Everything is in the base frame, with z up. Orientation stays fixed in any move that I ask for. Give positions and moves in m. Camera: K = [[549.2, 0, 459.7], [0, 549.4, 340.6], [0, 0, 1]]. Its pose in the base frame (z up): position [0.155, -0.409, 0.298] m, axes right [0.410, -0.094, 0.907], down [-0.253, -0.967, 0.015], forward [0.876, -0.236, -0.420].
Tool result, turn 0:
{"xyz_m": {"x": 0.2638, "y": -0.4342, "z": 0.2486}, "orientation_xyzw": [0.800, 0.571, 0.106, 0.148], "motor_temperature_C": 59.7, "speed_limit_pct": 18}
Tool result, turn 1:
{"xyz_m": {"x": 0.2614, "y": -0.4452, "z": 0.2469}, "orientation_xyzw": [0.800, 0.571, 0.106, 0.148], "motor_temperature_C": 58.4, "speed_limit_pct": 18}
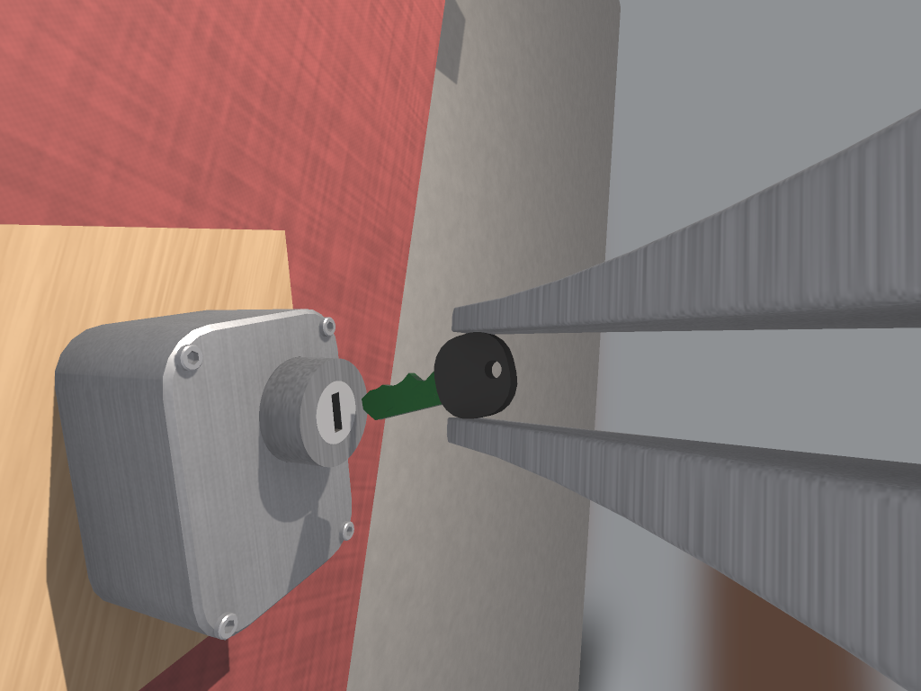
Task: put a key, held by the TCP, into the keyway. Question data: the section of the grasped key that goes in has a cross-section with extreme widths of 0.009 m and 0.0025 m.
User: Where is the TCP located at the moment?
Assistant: {"x": 0.2614, "y": -0.4452, "z": 0.2469}
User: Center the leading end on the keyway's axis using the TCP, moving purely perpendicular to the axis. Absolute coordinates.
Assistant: {"x": 0.2546, "y": -0.4450, "z": 0.2469}
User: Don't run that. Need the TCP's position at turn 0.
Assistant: {"x": 0.2638, "y": -0.4342, "z": 0.2486}
